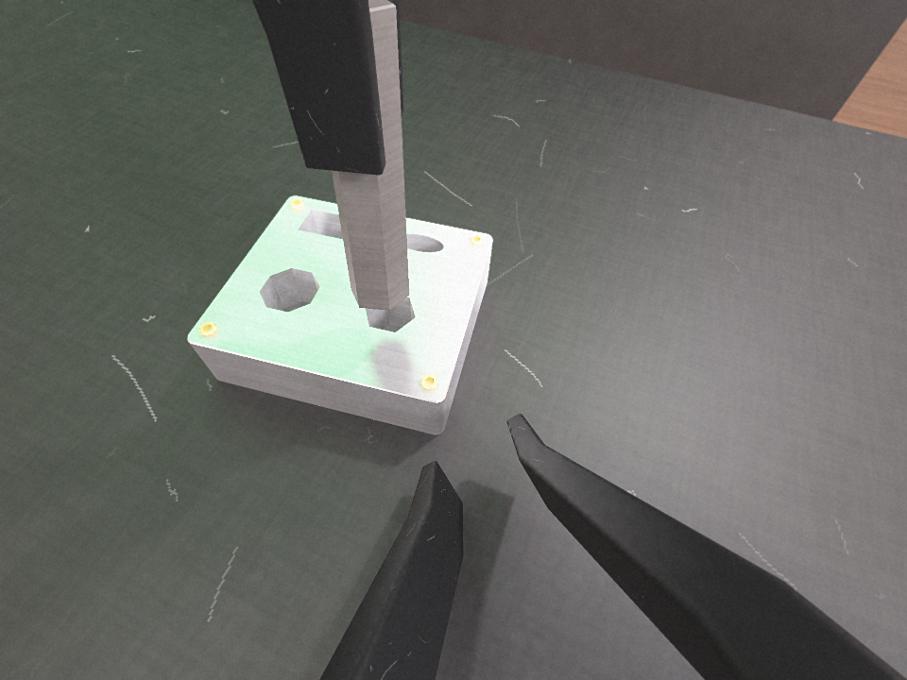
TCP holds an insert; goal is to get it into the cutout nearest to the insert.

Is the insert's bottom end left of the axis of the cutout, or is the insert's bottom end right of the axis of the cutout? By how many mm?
2.1 mm left

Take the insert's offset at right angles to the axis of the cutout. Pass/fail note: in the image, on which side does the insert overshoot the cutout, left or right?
Left

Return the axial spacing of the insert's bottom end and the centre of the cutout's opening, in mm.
16.6

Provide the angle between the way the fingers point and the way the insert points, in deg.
9

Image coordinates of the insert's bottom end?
[380, 293]

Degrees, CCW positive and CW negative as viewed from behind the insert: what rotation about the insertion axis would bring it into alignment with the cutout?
-8°

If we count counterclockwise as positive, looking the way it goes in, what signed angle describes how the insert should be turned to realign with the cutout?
-8°

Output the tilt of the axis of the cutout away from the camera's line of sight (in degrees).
39

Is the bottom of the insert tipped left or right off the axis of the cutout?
left

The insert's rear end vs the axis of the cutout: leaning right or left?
right

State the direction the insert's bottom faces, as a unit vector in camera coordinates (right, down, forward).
[-0.04, 0.70, 0.71]

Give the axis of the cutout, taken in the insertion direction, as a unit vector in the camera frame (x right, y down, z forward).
[-0.04, 0.58, 0.82]

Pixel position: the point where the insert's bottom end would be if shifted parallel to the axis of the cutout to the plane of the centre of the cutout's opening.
[385, 328]

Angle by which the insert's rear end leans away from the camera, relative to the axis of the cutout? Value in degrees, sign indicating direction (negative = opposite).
+9

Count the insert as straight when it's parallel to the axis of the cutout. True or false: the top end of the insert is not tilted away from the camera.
False

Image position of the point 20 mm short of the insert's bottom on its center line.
[373, 232]

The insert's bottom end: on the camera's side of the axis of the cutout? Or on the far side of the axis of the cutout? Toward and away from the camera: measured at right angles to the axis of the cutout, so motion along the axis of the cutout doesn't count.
camera's side

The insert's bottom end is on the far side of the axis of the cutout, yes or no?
no

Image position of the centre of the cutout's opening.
[389, 311]

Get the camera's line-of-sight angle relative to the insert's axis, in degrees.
51
